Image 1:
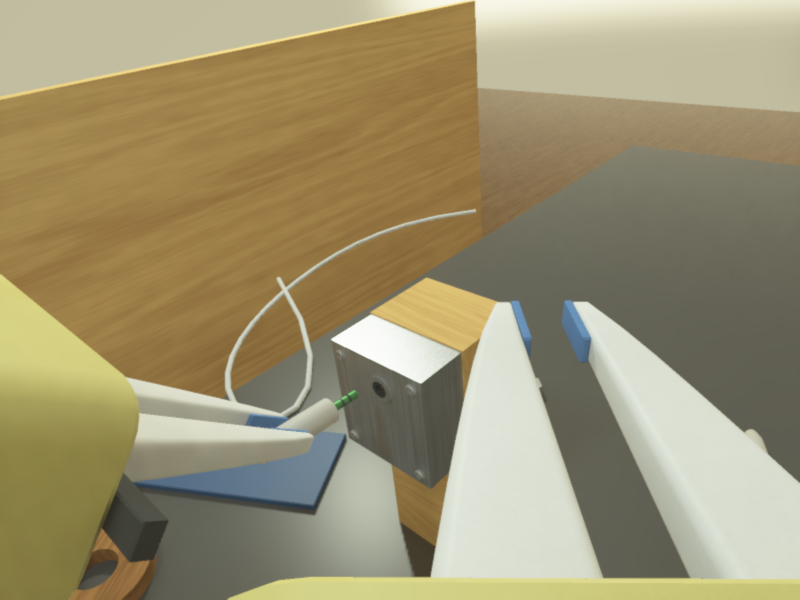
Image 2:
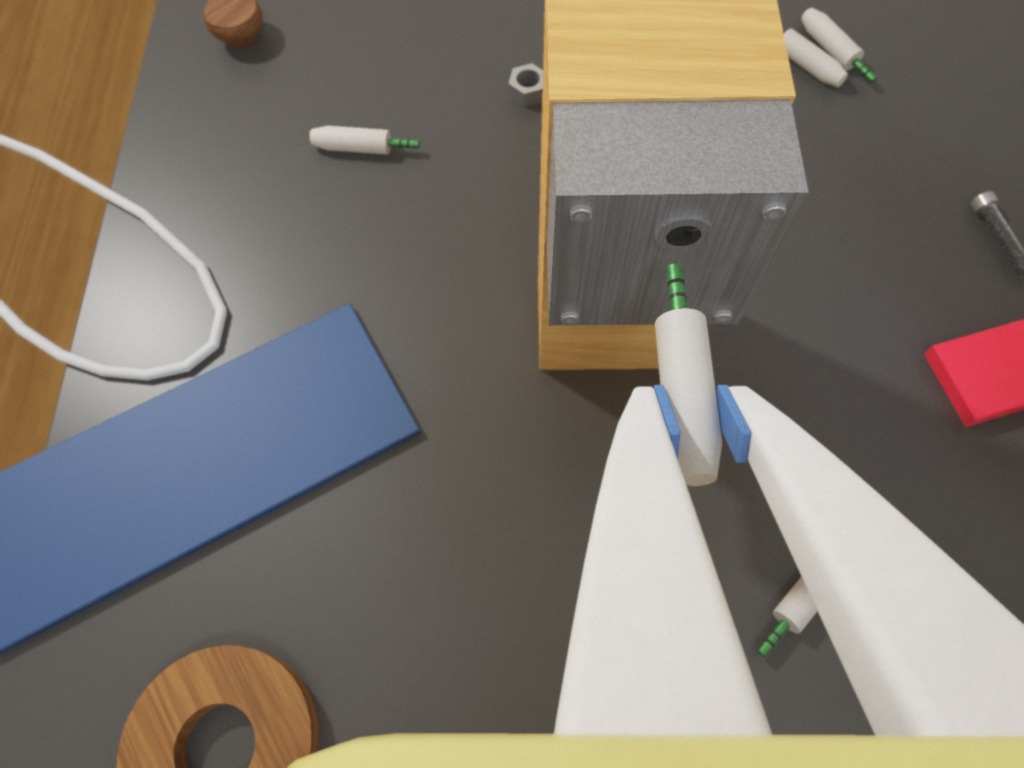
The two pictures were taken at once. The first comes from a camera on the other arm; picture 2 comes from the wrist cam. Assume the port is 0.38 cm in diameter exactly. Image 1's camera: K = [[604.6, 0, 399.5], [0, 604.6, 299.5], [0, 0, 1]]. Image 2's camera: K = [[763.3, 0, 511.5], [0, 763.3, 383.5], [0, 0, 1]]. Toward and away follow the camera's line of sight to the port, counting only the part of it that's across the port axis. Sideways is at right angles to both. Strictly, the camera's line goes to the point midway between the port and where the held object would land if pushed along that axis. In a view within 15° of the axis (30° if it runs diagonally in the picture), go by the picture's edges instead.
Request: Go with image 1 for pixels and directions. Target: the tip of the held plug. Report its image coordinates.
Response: (356, 393)
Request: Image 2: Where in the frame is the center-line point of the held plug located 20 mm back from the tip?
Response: (683, 347)
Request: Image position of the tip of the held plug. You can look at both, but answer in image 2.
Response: (674, 266)
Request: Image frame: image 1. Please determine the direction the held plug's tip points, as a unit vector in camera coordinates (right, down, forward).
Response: [0.69, -0.37, 0.63]
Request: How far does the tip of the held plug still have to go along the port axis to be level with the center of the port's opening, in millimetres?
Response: 9.5 mm
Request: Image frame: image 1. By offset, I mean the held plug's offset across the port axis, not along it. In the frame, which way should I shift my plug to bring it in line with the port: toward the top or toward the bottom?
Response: bottom
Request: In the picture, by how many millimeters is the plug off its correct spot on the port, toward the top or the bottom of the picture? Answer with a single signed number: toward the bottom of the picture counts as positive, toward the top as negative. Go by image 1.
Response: -4.2 mm
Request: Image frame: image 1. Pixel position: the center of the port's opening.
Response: (379, 389)
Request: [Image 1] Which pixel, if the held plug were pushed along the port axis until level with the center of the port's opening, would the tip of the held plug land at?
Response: (372, 381)
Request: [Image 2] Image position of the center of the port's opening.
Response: (683, 236)
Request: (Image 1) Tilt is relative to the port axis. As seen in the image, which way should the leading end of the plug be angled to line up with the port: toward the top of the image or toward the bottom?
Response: top
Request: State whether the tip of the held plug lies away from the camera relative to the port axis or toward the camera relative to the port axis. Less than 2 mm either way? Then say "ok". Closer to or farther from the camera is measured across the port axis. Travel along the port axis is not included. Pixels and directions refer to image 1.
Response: ok
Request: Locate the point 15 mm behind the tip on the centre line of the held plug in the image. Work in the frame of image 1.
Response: (328, 411)
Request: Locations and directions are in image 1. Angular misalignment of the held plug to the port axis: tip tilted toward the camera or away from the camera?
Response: Away
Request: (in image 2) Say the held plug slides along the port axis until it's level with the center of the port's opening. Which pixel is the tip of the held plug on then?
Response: (670, 229)
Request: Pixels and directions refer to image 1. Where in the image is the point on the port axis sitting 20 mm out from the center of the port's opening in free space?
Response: (344, 415)
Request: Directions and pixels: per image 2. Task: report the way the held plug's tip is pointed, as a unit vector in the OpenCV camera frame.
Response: [0.00, -0.89, 0.46]
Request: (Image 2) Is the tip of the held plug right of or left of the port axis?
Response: Left
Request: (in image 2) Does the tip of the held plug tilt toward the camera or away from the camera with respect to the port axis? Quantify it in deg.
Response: Away, 3.6°
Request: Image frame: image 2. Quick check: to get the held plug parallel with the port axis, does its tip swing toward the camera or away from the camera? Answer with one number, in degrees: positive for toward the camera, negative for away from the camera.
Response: 3.6
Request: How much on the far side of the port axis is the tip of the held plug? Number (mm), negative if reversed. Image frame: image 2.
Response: -3.3
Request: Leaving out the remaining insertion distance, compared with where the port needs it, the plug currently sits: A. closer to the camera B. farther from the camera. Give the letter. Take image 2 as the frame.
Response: A
